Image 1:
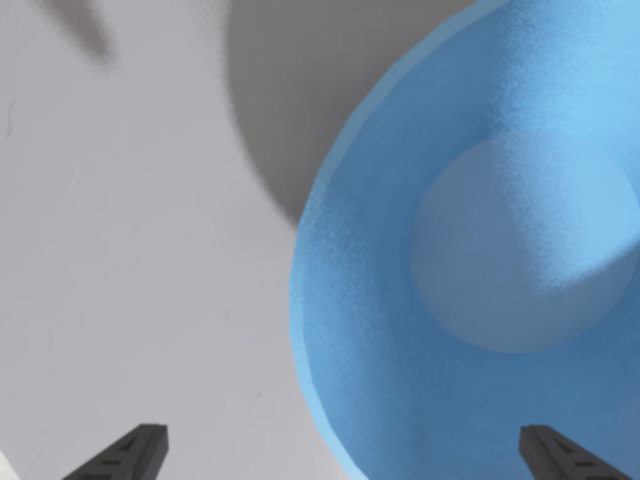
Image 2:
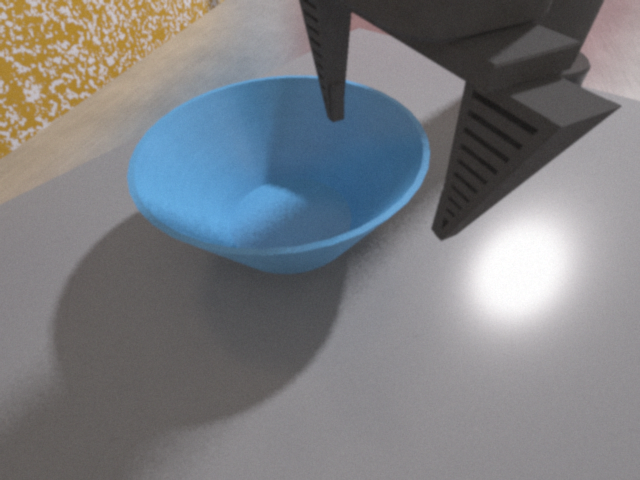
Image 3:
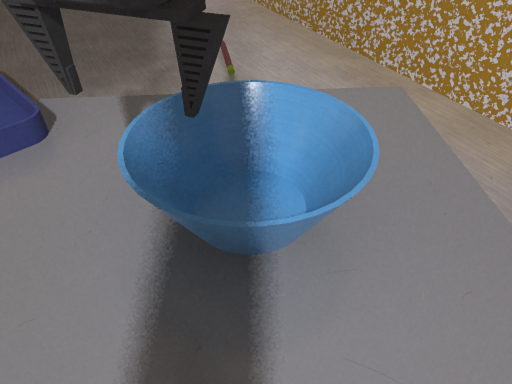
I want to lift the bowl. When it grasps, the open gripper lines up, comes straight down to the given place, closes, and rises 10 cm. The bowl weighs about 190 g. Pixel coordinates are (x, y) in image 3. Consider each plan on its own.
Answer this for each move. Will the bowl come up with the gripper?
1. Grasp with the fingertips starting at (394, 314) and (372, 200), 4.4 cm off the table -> No.
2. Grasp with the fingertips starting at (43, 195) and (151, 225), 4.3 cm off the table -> No.
